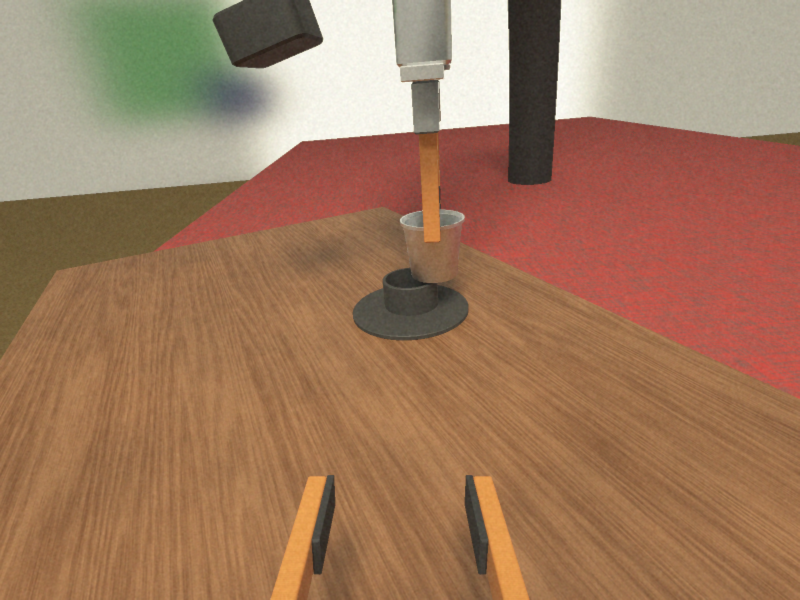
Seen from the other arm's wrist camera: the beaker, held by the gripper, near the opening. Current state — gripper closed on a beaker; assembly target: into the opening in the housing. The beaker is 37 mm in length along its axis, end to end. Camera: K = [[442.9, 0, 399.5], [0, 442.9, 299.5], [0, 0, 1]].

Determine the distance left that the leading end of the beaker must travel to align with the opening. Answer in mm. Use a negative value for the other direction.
16.1
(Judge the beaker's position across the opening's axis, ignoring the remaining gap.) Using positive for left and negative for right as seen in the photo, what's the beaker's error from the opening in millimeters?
-16.1 mm
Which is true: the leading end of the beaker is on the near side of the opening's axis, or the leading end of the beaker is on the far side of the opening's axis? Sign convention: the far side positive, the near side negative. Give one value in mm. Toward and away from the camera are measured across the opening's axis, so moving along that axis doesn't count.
-0.8
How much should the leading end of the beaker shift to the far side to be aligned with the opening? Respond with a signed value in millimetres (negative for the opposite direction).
0.8
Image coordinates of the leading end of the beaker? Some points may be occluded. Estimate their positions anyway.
(434, 273)
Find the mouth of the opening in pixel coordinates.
(409, 277)
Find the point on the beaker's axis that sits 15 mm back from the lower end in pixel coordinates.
(433, 251)
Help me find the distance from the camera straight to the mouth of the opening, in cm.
28.7 cm
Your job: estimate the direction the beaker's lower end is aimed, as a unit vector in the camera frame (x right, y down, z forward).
[0.08, 0.90, 0.44]
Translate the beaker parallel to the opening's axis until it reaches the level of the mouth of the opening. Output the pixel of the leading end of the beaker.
(434, 276)
